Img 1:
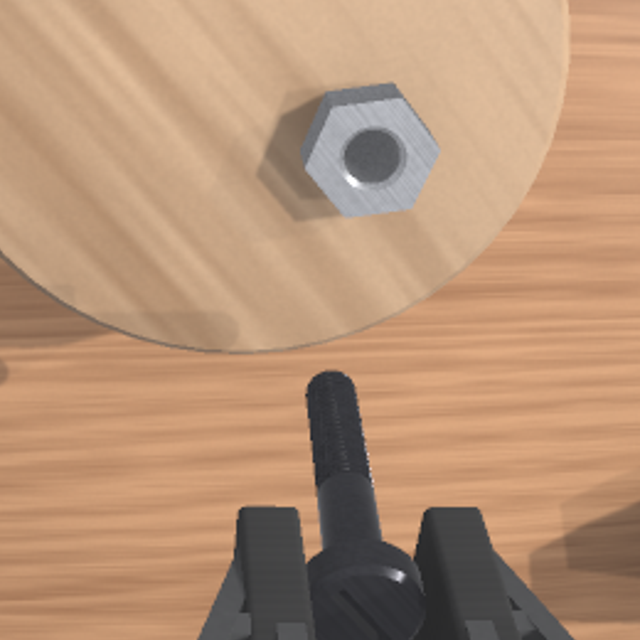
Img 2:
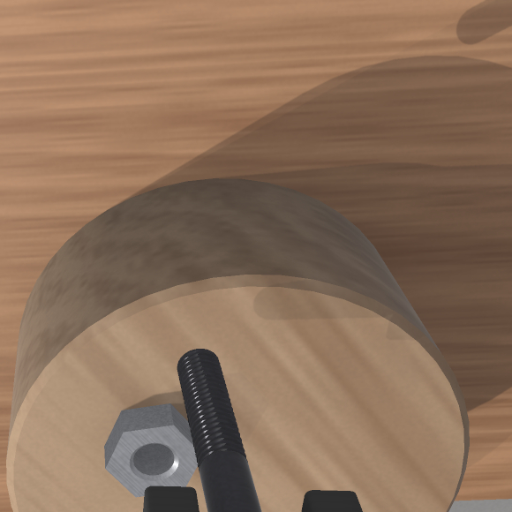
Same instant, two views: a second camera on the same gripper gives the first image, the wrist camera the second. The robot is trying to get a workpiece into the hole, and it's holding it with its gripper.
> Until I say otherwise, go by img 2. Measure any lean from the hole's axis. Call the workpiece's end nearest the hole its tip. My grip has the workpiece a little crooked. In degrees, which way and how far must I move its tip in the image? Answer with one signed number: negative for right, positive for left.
-2°

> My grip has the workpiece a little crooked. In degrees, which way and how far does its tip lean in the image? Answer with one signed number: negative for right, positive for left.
2°

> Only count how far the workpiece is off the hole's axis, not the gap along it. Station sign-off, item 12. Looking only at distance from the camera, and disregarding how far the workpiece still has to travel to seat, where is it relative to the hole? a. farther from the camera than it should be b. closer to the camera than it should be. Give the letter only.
b

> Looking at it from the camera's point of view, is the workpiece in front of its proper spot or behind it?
front

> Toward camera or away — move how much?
23.9 mm away from the camera.

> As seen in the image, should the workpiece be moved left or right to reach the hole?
Left

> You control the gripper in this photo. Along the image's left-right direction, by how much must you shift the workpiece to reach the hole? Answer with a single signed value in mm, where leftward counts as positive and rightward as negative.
+8.5 mm

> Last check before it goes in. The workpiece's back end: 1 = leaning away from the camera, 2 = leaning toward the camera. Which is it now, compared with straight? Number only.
1
